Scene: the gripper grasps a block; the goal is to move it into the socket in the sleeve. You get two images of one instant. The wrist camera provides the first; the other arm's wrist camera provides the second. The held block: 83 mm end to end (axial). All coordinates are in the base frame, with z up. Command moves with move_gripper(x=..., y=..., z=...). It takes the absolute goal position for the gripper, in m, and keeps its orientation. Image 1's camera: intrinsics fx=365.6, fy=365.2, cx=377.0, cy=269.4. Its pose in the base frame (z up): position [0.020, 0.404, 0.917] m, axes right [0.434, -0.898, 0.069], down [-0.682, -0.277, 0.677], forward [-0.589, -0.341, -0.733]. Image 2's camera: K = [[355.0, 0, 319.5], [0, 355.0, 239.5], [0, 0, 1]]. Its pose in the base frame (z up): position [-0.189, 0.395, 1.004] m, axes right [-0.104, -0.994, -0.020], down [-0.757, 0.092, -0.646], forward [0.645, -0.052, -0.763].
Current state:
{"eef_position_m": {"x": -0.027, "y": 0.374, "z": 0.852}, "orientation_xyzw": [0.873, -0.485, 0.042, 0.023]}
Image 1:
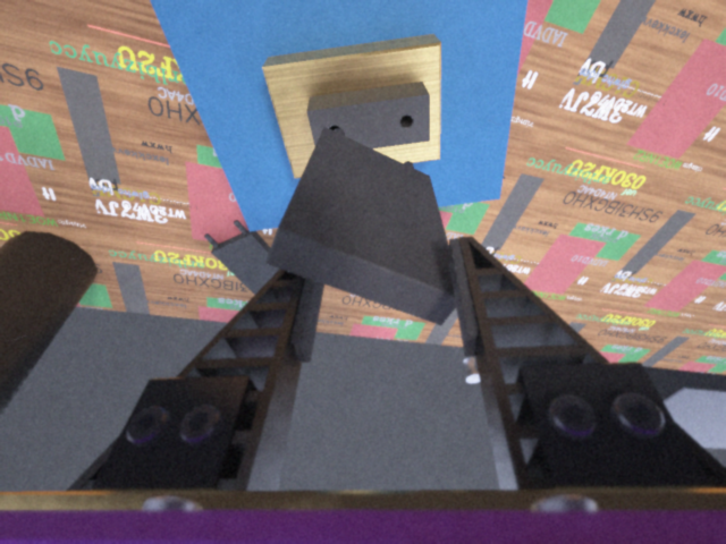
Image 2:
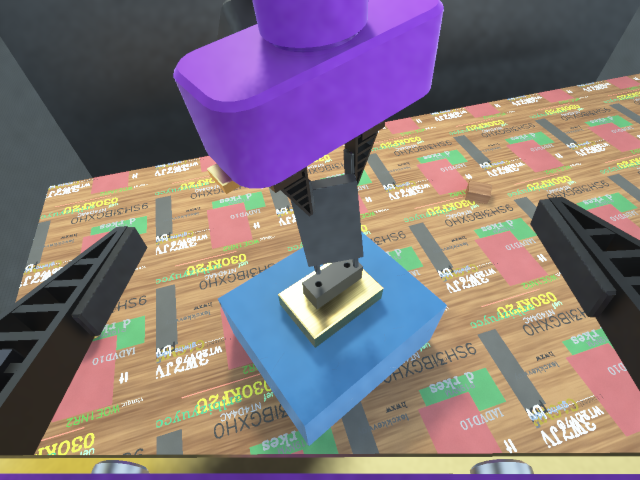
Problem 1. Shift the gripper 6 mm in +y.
move_gripper(x=-0.027, y=0.380, z=0.852)
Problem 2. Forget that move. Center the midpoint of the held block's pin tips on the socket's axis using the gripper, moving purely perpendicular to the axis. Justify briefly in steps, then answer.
Now at {"x": -0.027, "y": 0.374, "z": 0.852}
Move by {"x": 0.004, "y": 0.003, "z": 0.000}
x: -0.027 + 0.004 = -0.023
y: 0.374 + 0.003 = 0.377
z: 0.852 + 0.000 = 0.852
=> move_gripper(x=-0.023, y=0.377, z=0.852)
